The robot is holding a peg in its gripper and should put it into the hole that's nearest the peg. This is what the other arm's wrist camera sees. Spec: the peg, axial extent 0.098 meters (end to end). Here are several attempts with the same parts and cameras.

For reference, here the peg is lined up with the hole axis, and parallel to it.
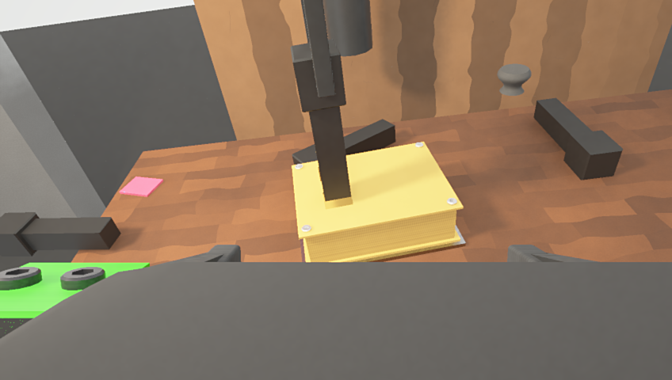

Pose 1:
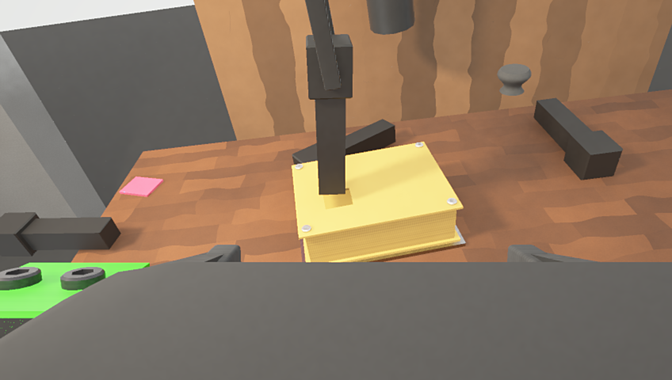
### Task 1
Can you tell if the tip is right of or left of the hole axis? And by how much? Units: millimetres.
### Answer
3.0 mm left
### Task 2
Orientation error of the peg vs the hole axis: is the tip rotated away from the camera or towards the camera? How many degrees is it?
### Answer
4° towards
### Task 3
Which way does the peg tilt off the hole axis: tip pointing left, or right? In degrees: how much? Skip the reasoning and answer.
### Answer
7° left
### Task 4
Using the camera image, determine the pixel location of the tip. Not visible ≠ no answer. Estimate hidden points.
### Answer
(331, 187)
